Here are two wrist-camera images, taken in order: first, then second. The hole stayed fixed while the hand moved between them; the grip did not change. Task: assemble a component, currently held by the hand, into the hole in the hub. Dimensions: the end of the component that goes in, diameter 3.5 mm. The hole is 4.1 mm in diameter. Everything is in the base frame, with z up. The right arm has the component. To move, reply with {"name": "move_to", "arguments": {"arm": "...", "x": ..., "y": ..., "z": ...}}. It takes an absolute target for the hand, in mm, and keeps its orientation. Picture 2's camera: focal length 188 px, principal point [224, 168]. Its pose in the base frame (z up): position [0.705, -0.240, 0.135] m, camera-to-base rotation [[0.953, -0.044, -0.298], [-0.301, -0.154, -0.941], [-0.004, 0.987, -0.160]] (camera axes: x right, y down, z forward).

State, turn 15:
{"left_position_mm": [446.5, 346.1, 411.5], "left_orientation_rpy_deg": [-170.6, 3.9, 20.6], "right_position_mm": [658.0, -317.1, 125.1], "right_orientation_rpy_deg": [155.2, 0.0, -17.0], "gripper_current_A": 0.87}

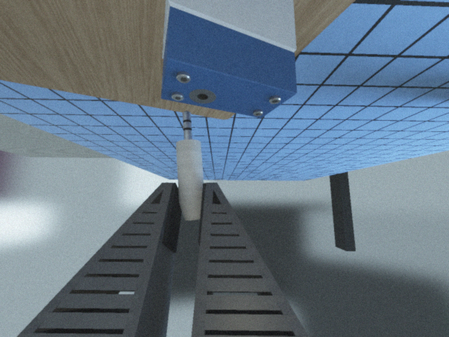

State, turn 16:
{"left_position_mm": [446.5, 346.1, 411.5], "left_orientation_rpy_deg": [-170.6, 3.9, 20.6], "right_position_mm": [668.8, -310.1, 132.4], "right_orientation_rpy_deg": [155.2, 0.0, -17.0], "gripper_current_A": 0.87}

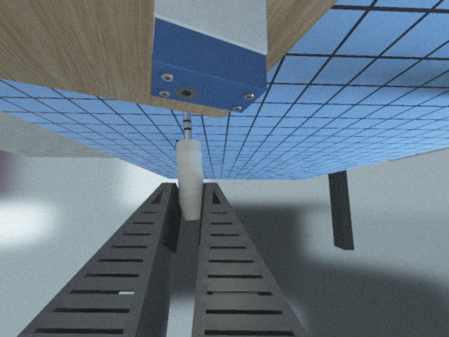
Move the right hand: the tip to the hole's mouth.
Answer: {"name": "move_to", "arguments": {"arm": "right", "x": 669.4, "y": -308.2, "z": 124.8}}
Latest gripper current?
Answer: 0.87 A
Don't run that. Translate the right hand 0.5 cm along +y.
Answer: {"name": "move_to", "arguments": {"arm": "right", "x": 668.8, "y": -305.1, "z": 132.4}}
